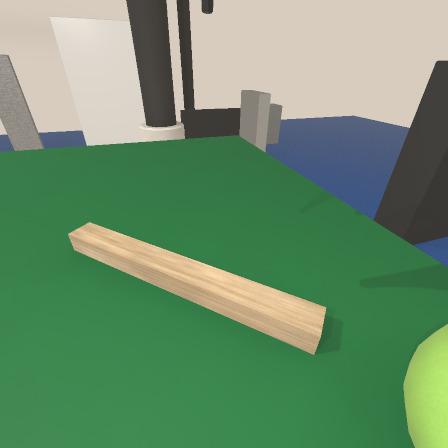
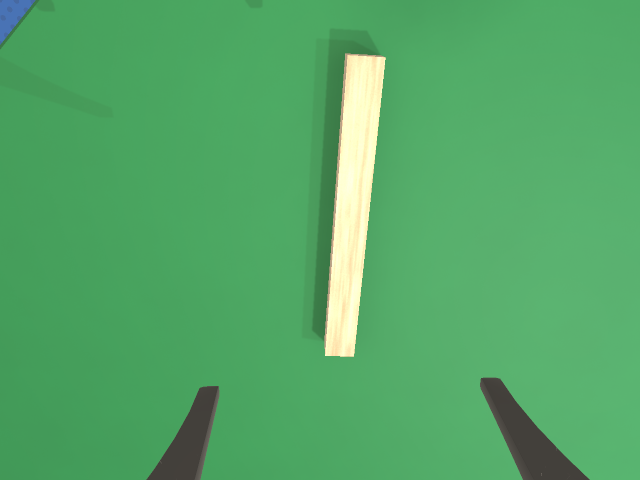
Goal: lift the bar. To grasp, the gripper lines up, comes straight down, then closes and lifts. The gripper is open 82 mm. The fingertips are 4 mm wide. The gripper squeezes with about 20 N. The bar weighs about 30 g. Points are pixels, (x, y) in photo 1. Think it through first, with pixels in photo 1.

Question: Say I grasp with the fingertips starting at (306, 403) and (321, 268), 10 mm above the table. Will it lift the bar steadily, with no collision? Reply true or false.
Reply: Way in: clear.
The fingers overlap it by 5 mm from their tips.
Width at the pads: 17 mm
Once gripped, the pads press on it head-on.
Weight: about 30 g
Center of mass: (175, 273), 87 mm horizontally from the middle of where it's gripped
The pads can hold that.
Answer: true
